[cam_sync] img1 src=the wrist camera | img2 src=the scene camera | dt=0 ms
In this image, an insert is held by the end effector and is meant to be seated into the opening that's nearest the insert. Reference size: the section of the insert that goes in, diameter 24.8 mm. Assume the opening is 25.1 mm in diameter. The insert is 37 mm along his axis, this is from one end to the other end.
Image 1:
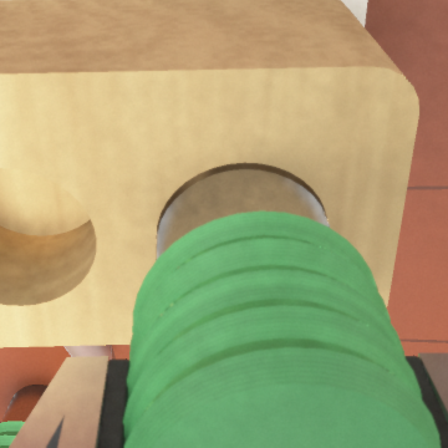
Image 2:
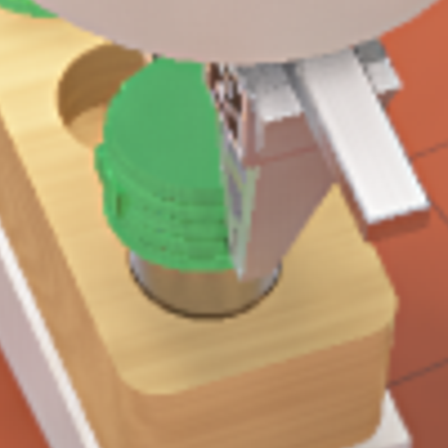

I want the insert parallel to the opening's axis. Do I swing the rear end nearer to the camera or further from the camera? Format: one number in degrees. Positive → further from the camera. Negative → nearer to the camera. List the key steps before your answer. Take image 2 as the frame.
If it were straight, the insert would be seen about 36° from end-on
It's seen about 35° from end-on
Its rear end leans 36 - 35 = 1° nearer to the camera, so its leading end points further from the camera
Answer: +1
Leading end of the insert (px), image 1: (242, 237)
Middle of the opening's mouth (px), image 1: (242, 235)
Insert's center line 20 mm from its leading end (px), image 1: (259, 350)
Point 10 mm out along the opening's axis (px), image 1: (249, 285)
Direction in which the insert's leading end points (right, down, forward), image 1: [-0.02, -0.43, 0.90]
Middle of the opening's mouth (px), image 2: (205, 257)
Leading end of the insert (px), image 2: (205, 254)
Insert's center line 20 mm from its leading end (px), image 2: (209, 181)
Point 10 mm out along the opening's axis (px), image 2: (207, 220)
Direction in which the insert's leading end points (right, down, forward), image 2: [-0.11, 0.50, 0.86]
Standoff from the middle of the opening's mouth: 0.5 mm
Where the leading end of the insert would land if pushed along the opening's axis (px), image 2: (205, 256)
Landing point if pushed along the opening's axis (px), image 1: (241, 235)
